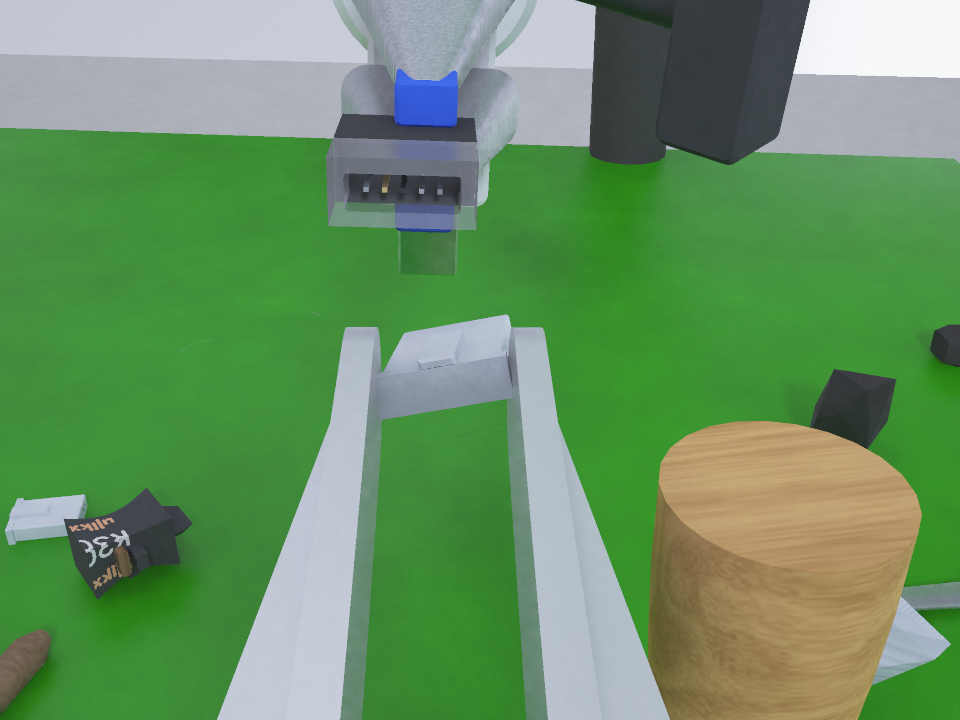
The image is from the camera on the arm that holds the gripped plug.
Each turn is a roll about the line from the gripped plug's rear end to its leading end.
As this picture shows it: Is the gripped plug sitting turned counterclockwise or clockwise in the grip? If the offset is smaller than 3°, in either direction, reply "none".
Counterclockwise
